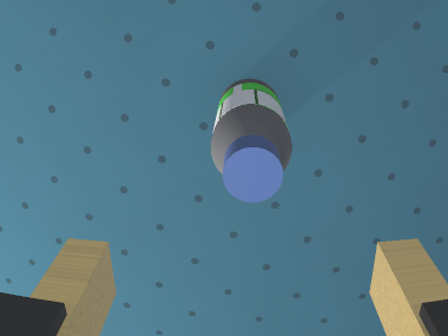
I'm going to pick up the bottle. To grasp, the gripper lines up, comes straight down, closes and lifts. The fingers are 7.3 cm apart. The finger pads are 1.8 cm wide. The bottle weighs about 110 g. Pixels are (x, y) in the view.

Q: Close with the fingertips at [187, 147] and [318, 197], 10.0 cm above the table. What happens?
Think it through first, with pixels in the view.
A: Way in: clear.
The fingers overlap it by 2.0 cm from their tips.
Width at the pads: 2.8 cm
Once gripped, the pads press on it head-on.
Weight: about 110 g
Center of mass: [250, 130], 0.6 cm horizontally from the middle of where it's gripped
The pads can hold that.
Answer: It's held firmly, and lifts cleanly.
